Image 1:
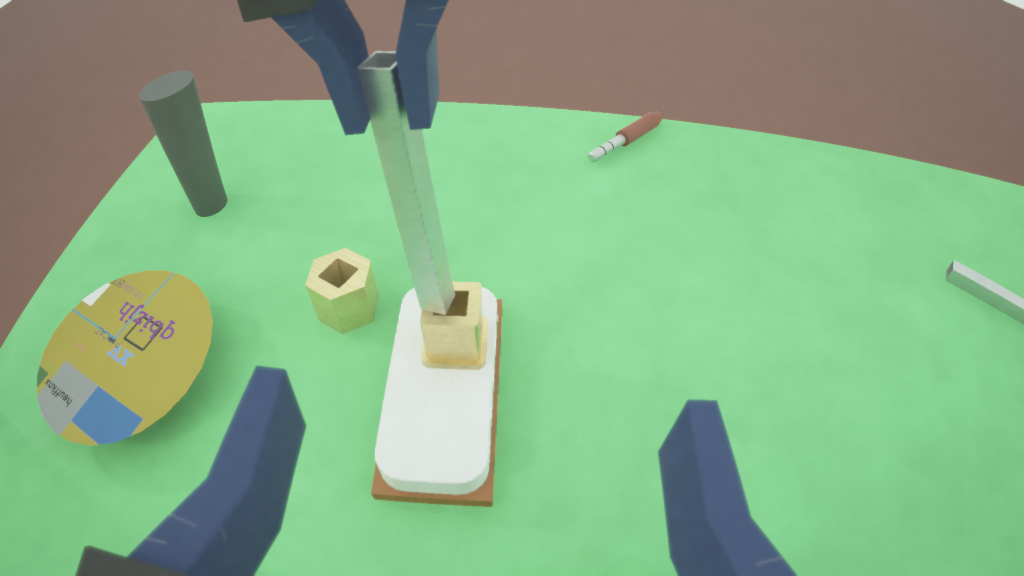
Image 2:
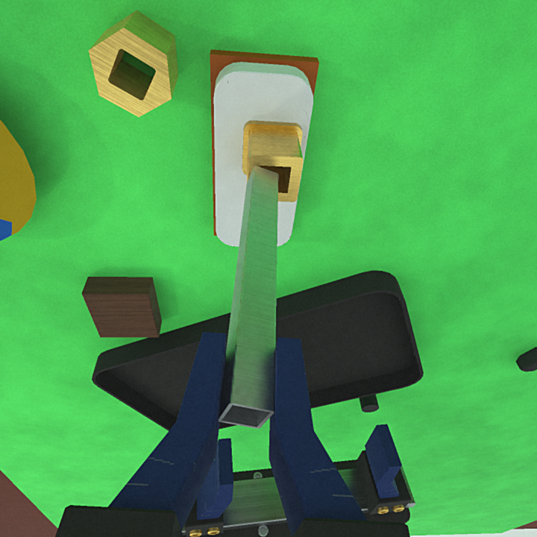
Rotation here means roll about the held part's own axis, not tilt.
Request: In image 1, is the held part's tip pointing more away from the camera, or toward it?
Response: Away

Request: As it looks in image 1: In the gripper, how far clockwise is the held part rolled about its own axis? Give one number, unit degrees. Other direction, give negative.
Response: 16

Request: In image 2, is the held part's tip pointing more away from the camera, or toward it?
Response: Away
